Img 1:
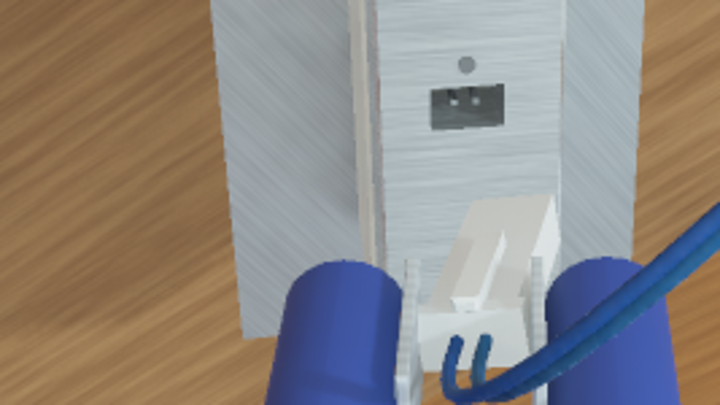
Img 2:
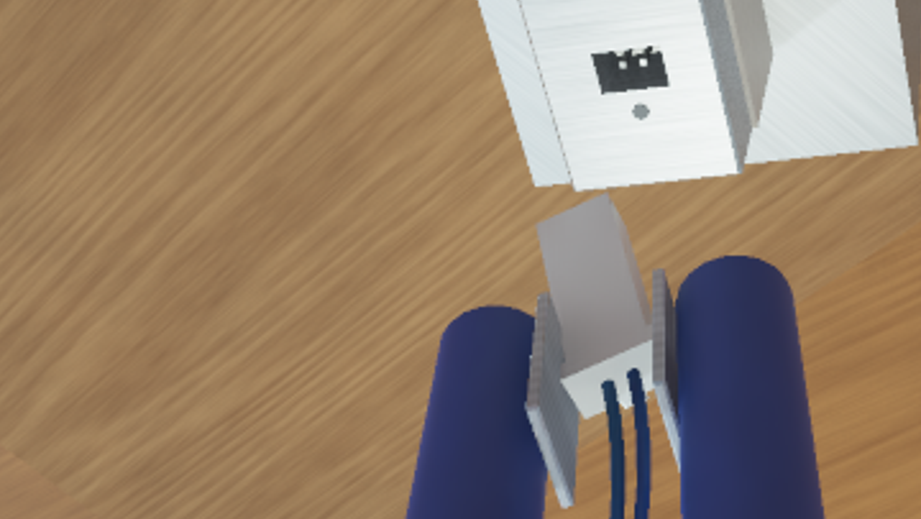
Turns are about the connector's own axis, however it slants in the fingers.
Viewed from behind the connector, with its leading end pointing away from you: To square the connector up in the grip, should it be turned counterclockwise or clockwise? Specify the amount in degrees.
8 degrees clockwise
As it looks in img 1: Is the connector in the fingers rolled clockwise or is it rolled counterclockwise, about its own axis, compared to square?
Counterclockwise
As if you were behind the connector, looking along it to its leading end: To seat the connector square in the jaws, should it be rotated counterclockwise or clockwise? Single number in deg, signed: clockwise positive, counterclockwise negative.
8
